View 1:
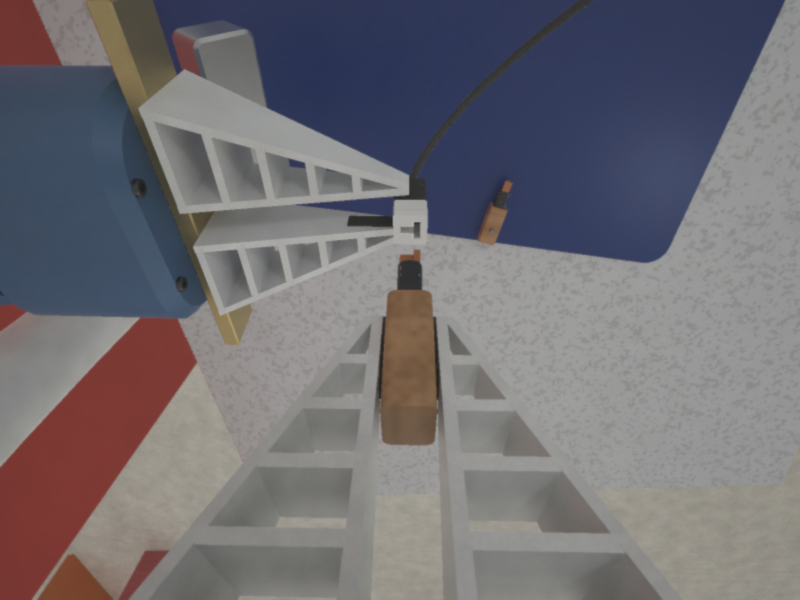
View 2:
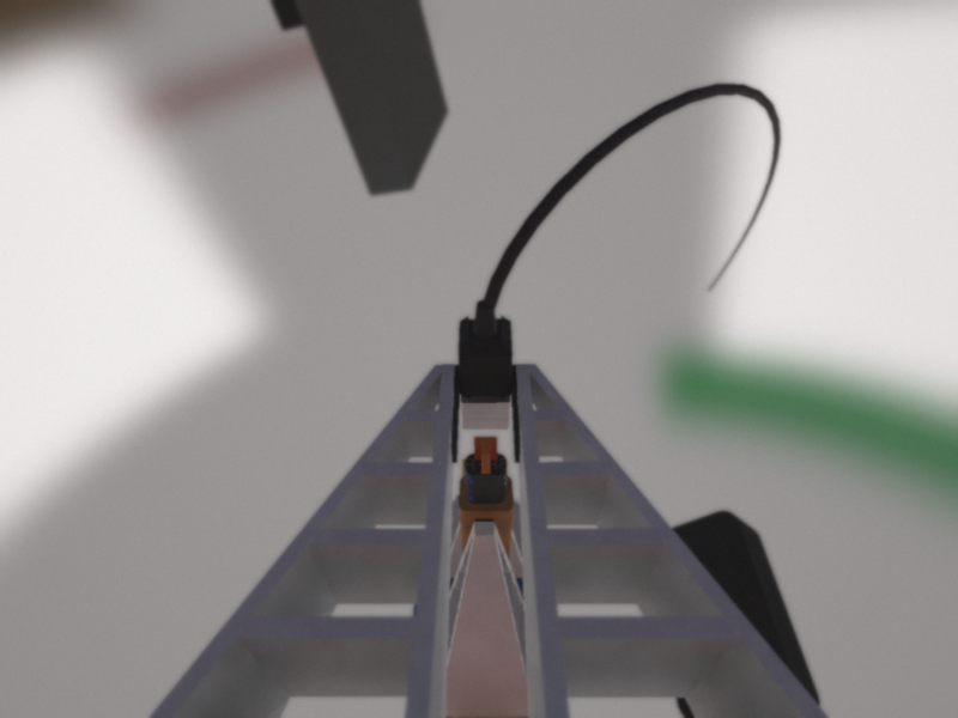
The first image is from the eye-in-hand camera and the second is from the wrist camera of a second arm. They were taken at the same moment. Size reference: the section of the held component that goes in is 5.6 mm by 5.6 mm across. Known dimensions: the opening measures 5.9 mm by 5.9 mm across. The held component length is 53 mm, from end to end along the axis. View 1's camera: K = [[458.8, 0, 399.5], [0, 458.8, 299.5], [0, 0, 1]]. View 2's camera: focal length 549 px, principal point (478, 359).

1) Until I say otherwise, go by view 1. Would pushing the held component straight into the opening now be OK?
Yes. It's lined up and straight, so push it straight in.
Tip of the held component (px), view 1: (410, 257)
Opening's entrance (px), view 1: (410, 230)
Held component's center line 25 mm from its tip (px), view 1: (409, 322)
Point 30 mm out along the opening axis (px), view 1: (409, 299)
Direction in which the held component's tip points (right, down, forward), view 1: [0.02, -0.69, 0.73]
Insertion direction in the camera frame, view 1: [0.02, -0.69, 0.73]
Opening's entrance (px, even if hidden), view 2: (485, 410)
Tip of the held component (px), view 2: (485, 445)
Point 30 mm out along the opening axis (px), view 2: (485, 484)
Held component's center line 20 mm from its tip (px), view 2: (486, 490)
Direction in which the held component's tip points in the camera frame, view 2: [-0.01, -0.70, -0.72]
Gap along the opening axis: 12.8 mm
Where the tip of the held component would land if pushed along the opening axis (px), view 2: (485, 410)
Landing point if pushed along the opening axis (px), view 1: (410, 230)

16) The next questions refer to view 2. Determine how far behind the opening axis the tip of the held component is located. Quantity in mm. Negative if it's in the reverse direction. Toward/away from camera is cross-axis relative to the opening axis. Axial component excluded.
0.0

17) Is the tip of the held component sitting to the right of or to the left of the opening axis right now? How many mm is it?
0.0 mm
